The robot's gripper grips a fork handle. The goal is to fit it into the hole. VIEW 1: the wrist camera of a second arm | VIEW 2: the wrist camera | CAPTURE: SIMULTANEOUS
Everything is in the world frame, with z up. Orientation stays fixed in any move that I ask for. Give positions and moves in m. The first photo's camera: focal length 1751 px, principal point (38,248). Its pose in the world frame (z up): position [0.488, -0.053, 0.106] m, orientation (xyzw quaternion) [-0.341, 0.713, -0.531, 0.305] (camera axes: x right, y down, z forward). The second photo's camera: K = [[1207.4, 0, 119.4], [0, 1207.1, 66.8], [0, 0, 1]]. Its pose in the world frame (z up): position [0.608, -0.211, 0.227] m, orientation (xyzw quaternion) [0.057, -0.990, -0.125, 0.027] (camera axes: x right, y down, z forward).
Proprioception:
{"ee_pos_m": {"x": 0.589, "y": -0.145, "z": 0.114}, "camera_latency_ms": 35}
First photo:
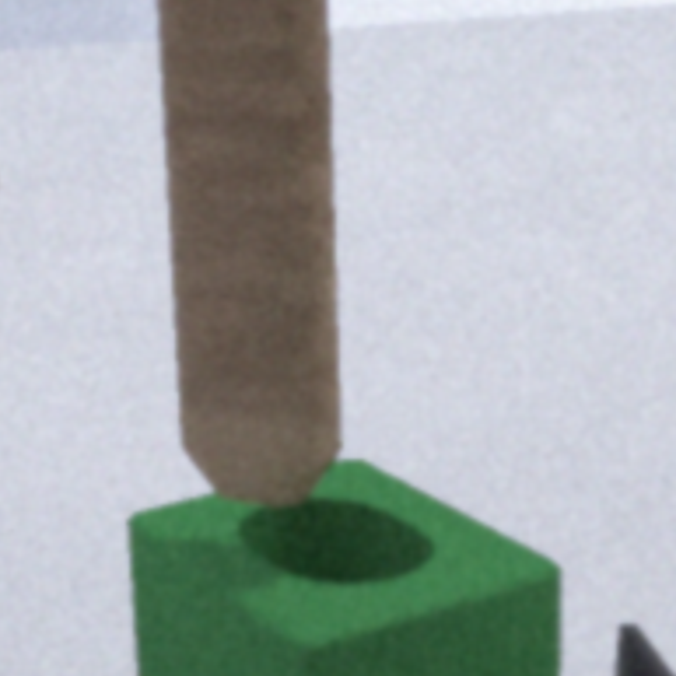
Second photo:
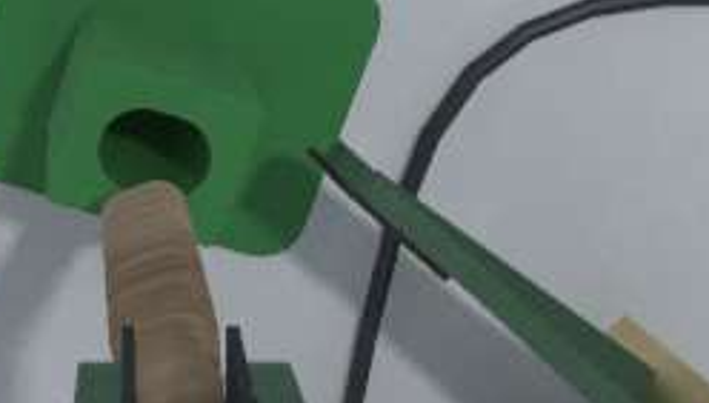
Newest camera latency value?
35 ms
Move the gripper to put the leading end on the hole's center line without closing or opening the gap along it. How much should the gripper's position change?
{"x": -0.002, "y": -0.006, "z": 0.000}
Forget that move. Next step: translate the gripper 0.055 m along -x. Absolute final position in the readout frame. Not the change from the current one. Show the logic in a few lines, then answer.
Now at {"x": 0.589, "y": -0.145, "z": 0.114}
Move by {"x": -0.055, "y": 0.000, "z": 0.000}
x: 0.589 - 0.055 = 0.534
y: -0.145 + 0.000 = -0.145
z: 0.114 + 0.000 = 0.114
=> {"x": 0.534, "y": -0.145, "z": 0.114}
